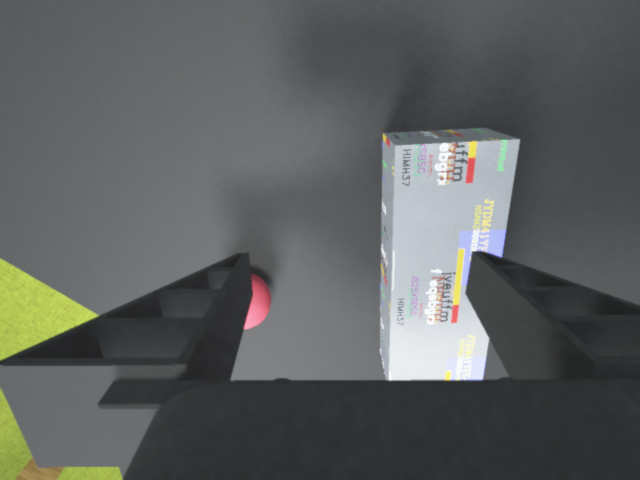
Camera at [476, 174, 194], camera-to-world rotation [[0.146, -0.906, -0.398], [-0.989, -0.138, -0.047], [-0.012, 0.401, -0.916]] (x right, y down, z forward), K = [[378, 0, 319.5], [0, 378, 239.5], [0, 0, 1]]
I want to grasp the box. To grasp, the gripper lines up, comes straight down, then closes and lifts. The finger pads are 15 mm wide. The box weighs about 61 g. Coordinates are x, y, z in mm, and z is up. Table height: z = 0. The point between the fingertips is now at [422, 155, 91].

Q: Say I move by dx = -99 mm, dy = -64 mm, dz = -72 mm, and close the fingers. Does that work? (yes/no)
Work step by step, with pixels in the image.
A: Open fingertips: [367, 374] and [480, 373]
Their height above the table: 19 mm
Way in: clear.
The fingers overlap it by 17 mm from their tips.
Width at the pads: 49 mm
Once gripped, the pads press on it head-on.
Weight: about 61 g
Center of mass: [434, 267], 67 mm horizontally from the middle of where it's gripped
The pads can hold that.
Answer: yes
